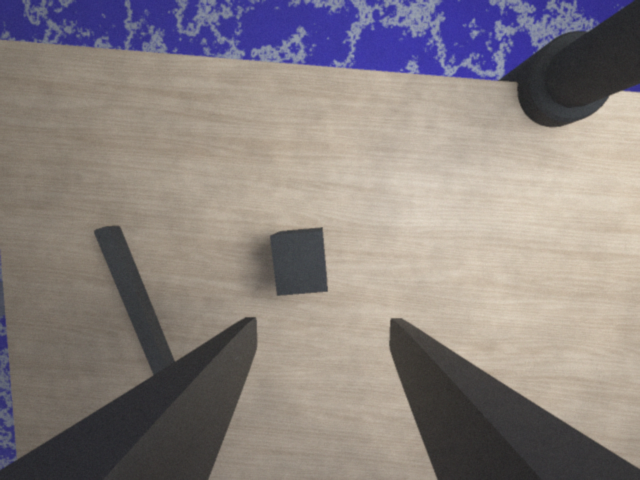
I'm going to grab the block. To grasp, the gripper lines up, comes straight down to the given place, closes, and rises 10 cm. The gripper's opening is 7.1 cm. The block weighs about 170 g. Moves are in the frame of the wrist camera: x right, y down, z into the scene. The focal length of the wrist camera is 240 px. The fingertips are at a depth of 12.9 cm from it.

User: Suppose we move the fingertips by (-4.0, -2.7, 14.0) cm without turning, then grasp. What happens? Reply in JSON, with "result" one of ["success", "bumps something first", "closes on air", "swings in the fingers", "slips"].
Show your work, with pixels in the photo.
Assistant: Open fingertips: (254, 260) and (317, 260)
Their height above the table: 3.0 cm
Way in: a finger hits the block at (321, 259).
Answer: {"result": "bumps something first"}

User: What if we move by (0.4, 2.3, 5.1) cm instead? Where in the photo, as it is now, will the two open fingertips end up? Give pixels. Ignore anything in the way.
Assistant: (280, 336) and (375, 337)

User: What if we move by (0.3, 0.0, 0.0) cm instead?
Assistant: (263, 331) and (395, 332)

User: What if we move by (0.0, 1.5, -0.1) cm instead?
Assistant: (256, 360) and (390, 361)

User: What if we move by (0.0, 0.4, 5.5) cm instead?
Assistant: (275, 309) and (368, 309)
